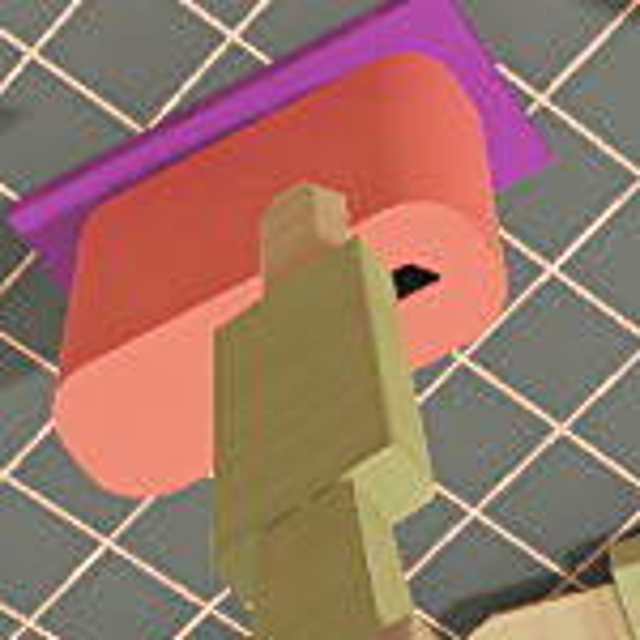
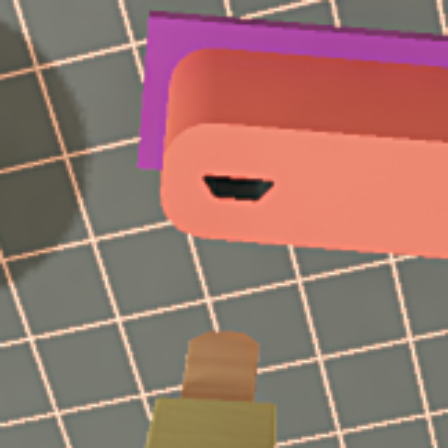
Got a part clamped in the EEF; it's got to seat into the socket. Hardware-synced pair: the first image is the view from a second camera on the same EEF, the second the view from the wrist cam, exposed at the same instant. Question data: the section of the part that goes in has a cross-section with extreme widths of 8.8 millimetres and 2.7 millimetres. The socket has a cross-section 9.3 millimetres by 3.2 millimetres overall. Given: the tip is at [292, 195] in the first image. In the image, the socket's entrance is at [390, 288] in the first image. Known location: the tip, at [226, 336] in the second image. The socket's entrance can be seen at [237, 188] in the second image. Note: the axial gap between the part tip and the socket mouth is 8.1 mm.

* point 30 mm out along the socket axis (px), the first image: [405, 501]
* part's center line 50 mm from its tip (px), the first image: [326, 555]
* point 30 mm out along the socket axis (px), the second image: [241, 302]
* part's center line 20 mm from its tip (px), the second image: [214, 426]
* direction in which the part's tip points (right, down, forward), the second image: [0.11, -0.44, 0.89]
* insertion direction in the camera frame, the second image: [0.03, -0.42, 0.91]
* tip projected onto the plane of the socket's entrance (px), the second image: [225, 305]
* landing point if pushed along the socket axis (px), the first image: [292, 147]

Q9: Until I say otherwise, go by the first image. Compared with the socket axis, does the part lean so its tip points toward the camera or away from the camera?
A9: away

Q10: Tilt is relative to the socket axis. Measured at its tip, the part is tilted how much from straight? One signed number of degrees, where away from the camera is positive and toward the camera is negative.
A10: +3.5°

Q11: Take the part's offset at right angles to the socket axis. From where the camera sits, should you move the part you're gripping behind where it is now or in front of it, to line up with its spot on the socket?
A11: Behind

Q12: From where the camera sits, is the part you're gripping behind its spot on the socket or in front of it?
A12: In front

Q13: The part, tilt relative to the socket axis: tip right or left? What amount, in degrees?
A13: left, 2.7°

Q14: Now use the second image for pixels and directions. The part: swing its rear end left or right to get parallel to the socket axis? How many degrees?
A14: right, 4.2°

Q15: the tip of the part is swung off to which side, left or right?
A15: right

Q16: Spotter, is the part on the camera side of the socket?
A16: No

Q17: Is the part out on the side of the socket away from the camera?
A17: Yes
